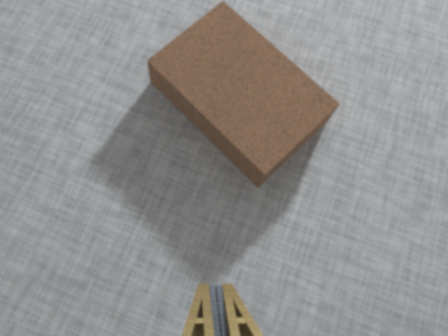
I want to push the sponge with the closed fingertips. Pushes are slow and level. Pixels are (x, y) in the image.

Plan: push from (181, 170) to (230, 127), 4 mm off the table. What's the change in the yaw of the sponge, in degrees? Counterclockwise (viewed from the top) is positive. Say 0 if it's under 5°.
11
